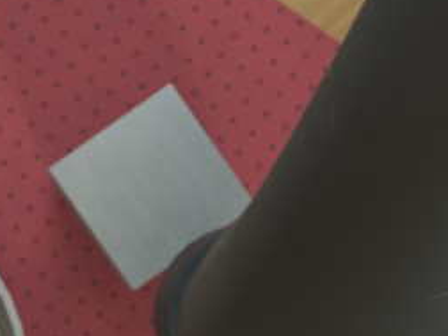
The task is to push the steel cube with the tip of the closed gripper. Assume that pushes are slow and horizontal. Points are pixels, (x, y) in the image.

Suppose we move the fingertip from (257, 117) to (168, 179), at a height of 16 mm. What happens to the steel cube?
It slides along with almost no turn.
